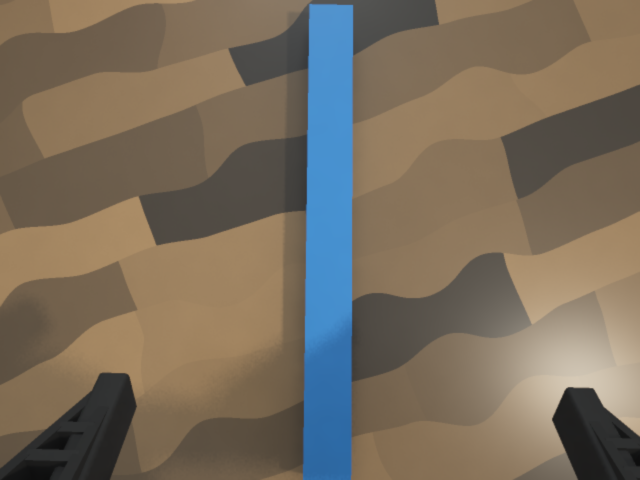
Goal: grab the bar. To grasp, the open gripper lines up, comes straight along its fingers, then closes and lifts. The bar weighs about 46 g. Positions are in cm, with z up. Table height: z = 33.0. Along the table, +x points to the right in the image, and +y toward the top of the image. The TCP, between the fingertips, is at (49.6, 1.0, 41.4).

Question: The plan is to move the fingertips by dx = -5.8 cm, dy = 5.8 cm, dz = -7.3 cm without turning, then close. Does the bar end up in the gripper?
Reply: No.

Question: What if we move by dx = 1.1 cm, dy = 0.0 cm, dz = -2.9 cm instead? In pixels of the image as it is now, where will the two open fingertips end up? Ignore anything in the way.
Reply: (201, 372) and (546, 383)
